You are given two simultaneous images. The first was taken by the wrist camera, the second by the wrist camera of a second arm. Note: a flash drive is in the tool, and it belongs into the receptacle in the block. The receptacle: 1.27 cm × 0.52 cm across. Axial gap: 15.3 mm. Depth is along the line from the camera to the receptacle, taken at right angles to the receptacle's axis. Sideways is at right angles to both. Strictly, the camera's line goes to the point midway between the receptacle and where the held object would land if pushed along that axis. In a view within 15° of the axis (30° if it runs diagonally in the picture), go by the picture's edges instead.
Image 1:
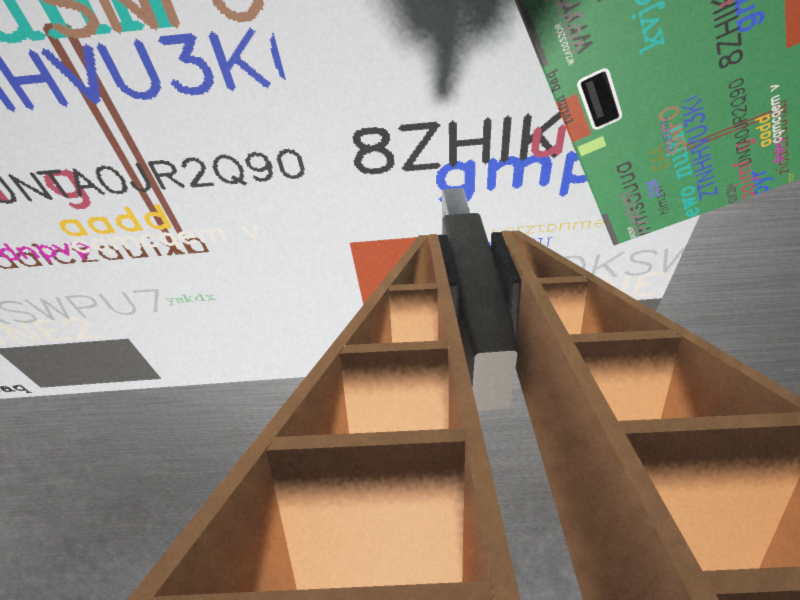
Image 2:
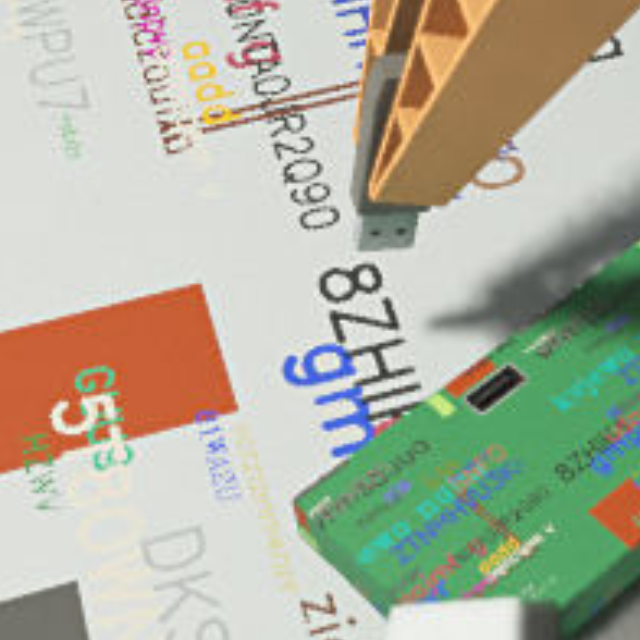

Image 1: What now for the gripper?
Tilt the flash drive's rear end 6 degrees left and 10 degrees farther from the camera, pivoting on its tip. Roll it 28 degrees counterclockwise, as seen from its rear end. Move the flash drive 0.0349 m right and 0.0042 m closer to the camera. Then slide it straight in.
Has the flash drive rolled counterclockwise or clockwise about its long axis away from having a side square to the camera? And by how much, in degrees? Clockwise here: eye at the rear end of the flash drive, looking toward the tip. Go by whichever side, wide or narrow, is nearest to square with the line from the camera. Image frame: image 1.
Clockwise, 13 degrees
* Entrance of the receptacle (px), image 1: [600, 100]
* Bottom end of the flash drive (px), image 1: [452, 212]
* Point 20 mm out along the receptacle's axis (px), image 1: [626, 162]
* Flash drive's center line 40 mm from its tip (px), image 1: [484, 347]
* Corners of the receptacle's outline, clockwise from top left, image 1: [579, 82], [605, 69], [619, 117], [595, 127]
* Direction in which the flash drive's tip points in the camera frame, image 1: [-0.06, -0.65, 0.75]
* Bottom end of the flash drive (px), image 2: [382, 243]
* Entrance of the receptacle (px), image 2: [495, 388]
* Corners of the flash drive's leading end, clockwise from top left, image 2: [351, 236], [408, 233], [413, 249], [356, 253]
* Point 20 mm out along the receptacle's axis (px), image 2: [493, 326]
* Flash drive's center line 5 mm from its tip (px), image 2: [385, 226]
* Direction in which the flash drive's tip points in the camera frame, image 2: [-0.19, 0.56, 0.81]
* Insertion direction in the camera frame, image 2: [0.00, 0.55, 0.84]
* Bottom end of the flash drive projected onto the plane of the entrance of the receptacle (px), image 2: [387, 291]
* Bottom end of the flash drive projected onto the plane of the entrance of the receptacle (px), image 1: [446, 166]
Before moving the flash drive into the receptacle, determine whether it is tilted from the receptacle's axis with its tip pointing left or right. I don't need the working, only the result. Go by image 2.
Left
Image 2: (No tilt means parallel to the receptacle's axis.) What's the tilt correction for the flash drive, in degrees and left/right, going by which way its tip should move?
11° right
